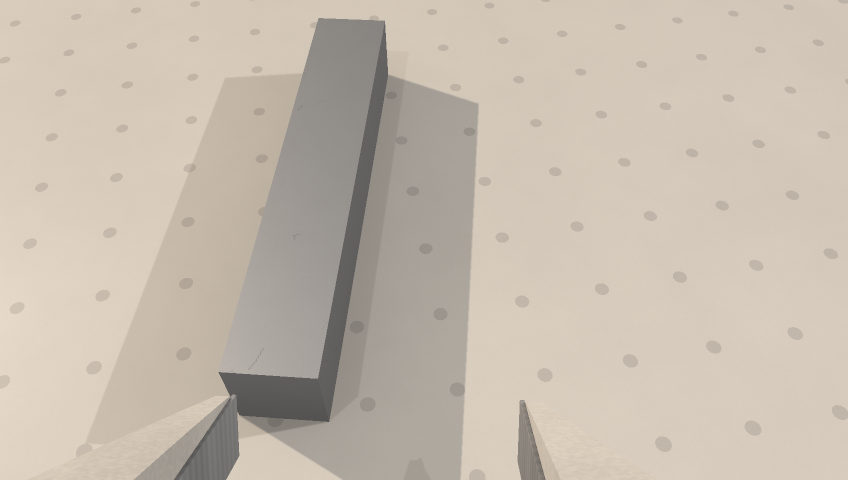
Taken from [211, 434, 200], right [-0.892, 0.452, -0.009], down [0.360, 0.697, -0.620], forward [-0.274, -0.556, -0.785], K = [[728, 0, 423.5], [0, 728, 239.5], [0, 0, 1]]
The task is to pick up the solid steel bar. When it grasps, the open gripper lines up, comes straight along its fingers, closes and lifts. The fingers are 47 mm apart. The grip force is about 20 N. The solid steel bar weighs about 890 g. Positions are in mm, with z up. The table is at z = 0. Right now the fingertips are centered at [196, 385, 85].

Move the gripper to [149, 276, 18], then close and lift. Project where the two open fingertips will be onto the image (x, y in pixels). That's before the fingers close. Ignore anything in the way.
[313, 180] and [451, 181]

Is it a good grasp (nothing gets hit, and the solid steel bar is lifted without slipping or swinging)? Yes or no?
No

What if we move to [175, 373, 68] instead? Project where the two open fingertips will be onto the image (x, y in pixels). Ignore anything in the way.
[337, 367] and [569, 371]

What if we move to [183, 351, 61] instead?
[267, 319] and [477, 322]

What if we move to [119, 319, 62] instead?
[454, 135] and [627, 137]

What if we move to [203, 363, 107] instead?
[125, 268] and [421, 272]
